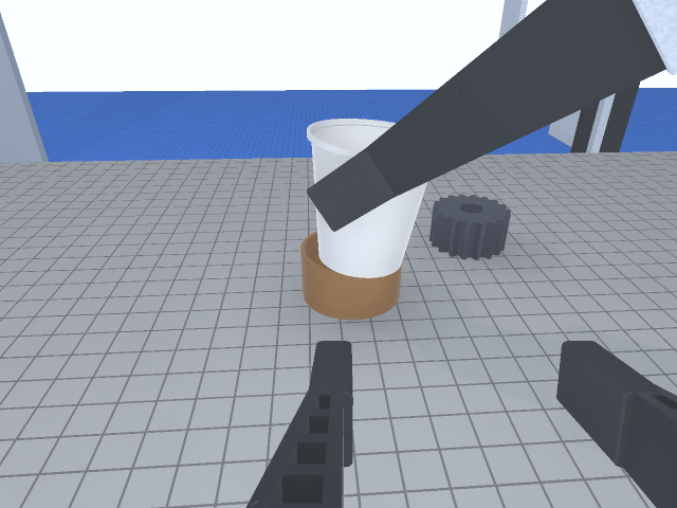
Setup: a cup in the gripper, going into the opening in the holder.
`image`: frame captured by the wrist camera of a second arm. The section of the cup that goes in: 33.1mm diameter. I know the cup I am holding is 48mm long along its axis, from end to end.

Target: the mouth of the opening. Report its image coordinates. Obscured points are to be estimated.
(351, 246)

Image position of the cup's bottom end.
(360, 256)

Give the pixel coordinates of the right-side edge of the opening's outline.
(399, 247)

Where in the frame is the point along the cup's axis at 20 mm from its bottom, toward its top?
(366, 209)

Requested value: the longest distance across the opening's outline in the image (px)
95

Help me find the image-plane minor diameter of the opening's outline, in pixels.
45

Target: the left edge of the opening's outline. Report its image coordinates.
(304, 245)

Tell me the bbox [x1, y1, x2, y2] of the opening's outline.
[304, 226, 399, 271]

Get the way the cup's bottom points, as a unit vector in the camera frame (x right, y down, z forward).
[-0.09, 0.87, 0.49]

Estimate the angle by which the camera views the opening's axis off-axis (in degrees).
62

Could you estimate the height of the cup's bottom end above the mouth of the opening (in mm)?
5.4

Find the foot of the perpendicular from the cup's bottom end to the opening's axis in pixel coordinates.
(352, 235)

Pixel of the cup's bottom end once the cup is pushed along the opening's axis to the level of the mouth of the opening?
(360, 267)

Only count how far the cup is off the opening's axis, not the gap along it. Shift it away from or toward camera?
Away

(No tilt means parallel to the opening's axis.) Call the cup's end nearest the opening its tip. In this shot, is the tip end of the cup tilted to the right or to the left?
It's tilted to the left.

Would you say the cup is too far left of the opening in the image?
No
